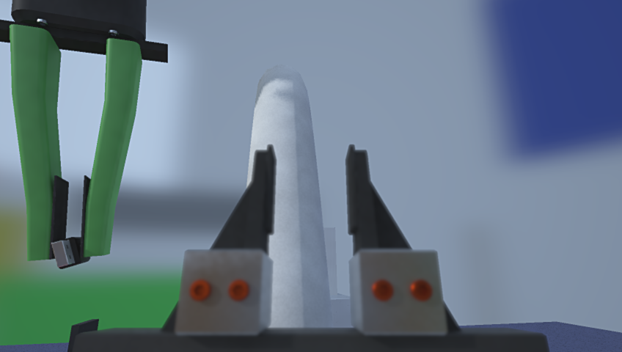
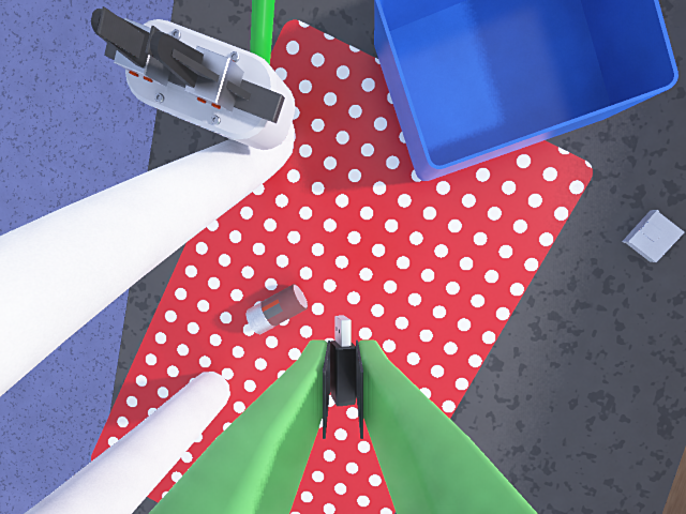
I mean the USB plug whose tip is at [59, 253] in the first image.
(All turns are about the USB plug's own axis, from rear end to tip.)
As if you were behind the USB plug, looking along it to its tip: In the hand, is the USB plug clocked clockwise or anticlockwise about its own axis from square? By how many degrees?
Clockwise, 14.9°

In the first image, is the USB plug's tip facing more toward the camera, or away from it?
Toward
